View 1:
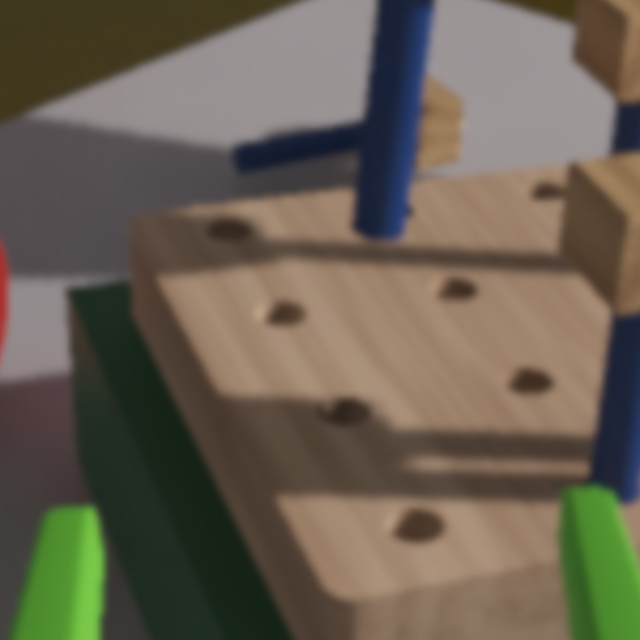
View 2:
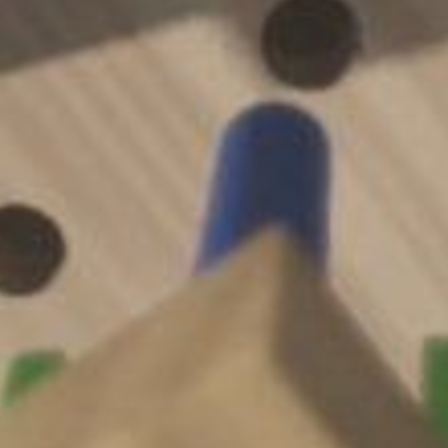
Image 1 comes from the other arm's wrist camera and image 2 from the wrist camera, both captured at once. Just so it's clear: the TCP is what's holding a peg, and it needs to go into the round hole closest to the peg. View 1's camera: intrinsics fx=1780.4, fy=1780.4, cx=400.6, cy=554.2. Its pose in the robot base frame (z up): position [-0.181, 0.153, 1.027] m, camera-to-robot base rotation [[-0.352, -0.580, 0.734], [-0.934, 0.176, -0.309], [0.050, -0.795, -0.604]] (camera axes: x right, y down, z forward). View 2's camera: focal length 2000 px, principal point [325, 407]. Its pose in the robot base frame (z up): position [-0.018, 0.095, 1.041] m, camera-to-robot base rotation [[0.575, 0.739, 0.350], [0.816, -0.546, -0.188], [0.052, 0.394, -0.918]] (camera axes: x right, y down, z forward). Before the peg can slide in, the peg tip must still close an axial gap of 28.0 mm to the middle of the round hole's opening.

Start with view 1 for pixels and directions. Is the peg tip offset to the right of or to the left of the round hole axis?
Right
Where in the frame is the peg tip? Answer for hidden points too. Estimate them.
[377, 229]
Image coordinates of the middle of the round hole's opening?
[343, 410]
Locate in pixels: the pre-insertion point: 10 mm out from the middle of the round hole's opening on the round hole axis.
[345, 348]
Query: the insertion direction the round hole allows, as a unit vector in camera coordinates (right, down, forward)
[-0.05, 0.80, 0.60]
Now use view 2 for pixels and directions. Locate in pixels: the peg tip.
[275, 155]
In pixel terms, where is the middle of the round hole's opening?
[311, 41]
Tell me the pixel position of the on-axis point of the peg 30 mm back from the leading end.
[252, 345]
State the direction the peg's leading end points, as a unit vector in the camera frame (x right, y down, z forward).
[0.01, -0.42, 0.91]
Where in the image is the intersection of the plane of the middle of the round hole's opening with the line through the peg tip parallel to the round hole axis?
[264, 51]
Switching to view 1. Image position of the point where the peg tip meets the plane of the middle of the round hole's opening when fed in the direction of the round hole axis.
[369, 412]
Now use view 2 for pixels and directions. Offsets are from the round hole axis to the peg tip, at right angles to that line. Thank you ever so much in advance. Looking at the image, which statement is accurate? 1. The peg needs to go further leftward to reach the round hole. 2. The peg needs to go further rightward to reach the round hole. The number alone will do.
2
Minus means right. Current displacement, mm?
3.5 mm
